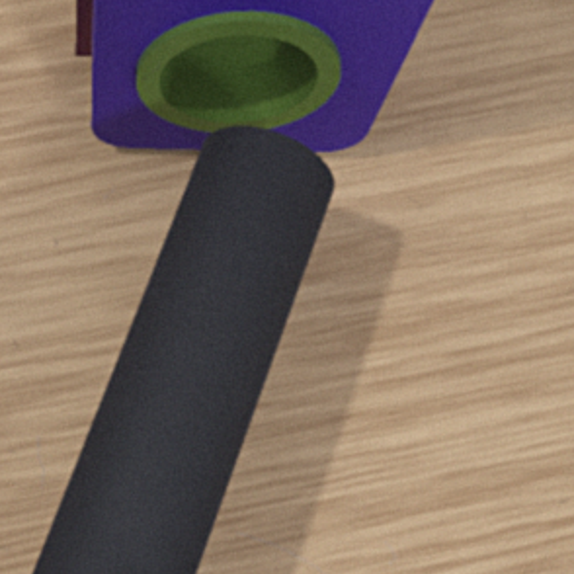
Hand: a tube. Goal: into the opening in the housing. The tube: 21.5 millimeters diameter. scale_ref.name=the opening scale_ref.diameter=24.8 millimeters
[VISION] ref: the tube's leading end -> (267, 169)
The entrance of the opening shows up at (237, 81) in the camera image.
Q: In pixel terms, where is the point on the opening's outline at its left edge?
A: (159, 87)
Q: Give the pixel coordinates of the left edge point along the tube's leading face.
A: (202, 152)
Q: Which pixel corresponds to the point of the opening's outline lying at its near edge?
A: (235, 35)
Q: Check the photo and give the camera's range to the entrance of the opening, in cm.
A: 18.8 cm
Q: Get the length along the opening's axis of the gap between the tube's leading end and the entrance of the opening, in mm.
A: 14.3
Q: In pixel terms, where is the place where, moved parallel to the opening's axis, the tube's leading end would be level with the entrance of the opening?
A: (264, 86)
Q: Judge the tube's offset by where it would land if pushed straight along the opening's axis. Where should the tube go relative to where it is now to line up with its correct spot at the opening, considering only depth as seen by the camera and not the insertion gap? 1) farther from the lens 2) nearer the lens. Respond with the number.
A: 2
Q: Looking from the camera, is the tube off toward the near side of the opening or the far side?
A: Far side
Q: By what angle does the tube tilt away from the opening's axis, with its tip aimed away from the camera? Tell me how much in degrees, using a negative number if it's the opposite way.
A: 4
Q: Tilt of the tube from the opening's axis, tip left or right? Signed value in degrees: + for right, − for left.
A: 20
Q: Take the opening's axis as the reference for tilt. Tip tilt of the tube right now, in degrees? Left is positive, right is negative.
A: -20°
